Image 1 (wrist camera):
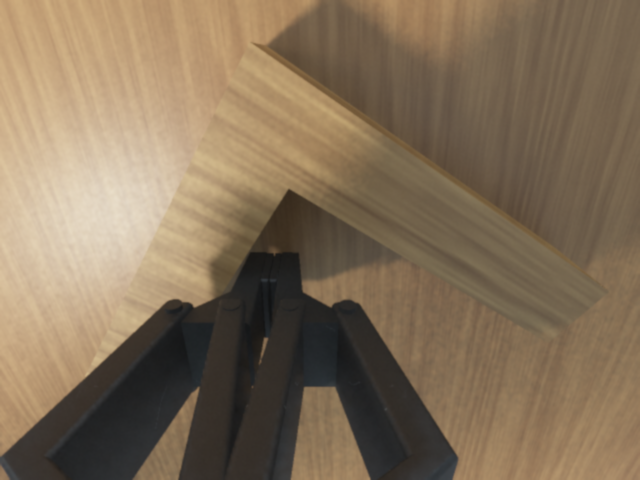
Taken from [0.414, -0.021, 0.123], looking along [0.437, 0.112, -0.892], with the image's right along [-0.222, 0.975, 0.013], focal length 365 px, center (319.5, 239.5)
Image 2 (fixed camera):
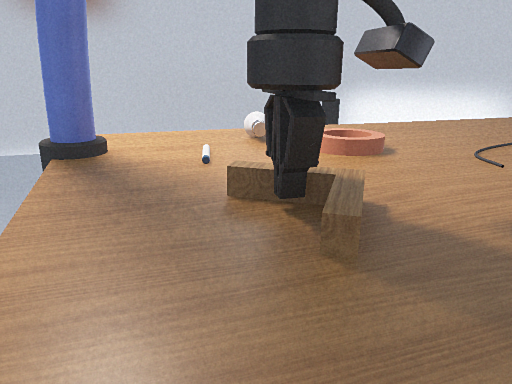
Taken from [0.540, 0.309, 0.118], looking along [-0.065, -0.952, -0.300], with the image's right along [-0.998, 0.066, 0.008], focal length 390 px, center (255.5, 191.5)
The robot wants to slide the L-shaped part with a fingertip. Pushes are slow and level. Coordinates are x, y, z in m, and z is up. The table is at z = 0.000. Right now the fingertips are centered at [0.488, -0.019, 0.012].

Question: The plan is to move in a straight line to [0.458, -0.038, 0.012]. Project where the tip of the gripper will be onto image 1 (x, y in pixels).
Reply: [234, 191]

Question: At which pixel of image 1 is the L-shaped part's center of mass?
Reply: [306, 237]

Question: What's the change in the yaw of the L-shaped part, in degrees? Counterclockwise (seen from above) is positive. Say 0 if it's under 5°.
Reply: -19
